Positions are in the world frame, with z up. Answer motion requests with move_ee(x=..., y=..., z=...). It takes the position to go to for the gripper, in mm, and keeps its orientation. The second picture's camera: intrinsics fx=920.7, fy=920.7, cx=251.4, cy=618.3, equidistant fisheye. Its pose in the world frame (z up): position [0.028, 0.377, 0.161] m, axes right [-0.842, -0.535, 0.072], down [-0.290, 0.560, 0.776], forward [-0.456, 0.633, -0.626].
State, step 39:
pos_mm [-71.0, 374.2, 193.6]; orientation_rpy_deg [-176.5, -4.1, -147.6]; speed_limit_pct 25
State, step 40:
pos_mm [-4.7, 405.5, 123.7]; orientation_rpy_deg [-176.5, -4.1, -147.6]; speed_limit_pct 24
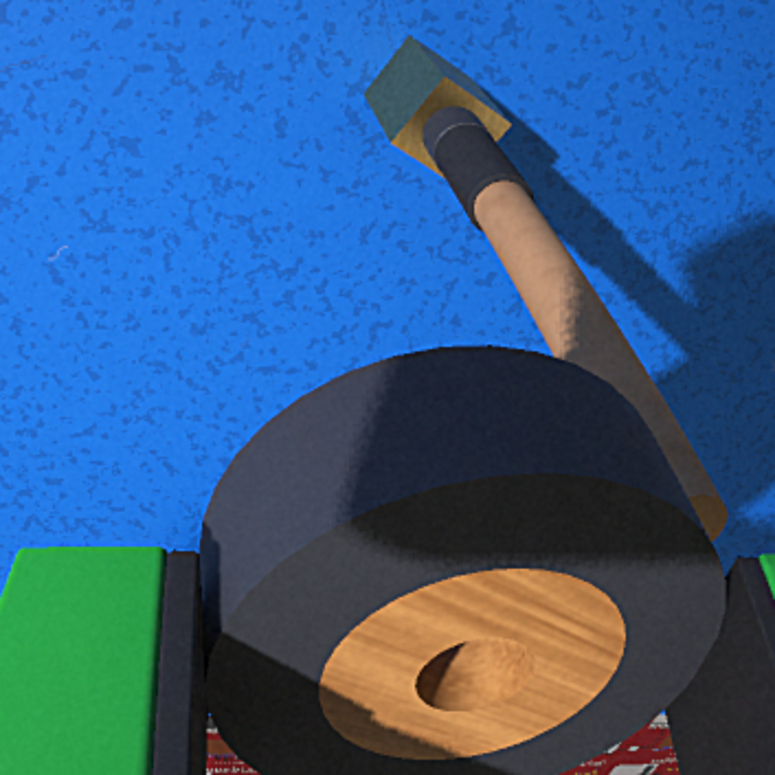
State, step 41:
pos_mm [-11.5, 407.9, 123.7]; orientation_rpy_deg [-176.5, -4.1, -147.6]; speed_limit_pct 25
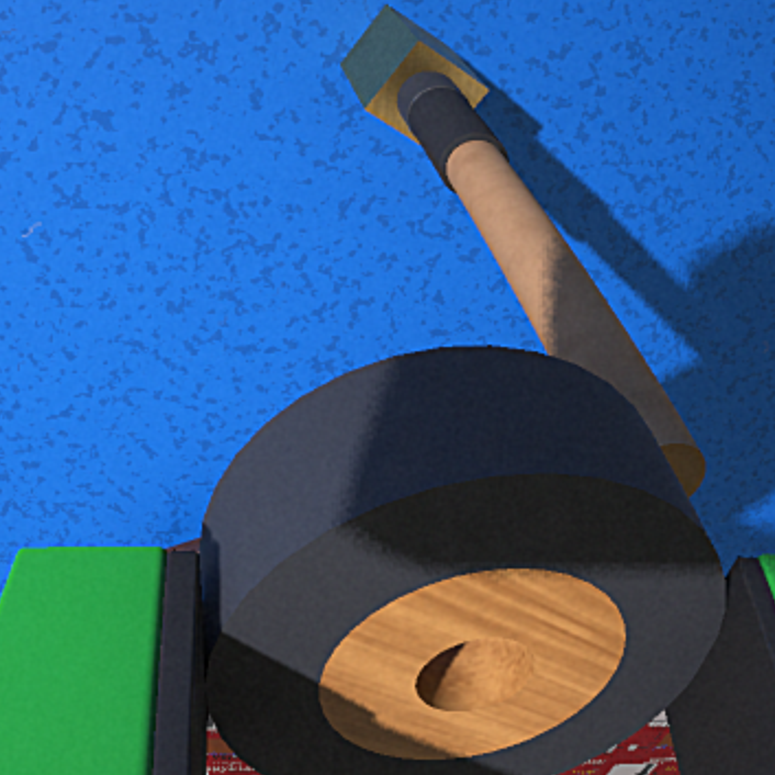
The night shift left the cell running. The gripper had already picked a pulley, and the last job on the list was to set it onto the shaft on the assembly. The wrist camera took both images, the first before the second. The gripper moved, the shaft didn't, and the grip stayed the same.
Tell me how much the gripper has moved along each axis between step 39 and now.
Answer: [59.5, 33.7, -69.9]

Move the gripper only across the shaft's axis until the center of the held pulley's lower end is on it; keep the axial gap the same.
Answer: move_ee(x=-27.1, y=395.9, z=123.7)
